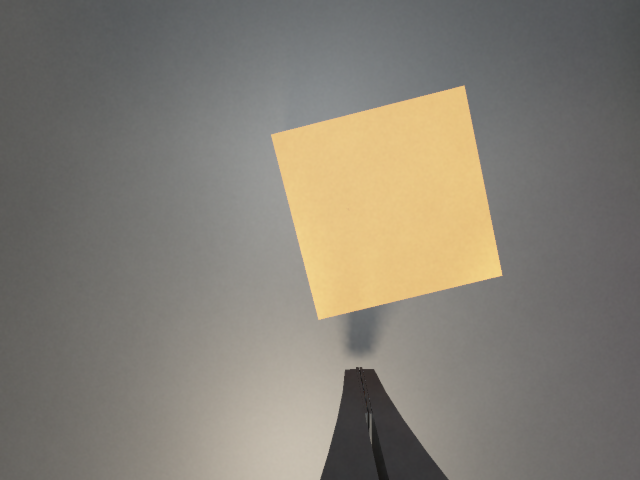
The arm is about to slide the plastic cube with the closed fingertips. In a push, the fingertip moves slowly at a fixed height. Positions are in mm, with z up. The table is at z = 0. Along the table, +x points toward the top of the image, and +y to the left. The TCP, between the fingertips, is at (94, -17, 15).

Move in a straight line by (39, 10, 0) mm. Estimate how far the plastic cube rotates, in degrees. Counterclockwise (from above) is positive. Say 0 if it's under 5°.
-28
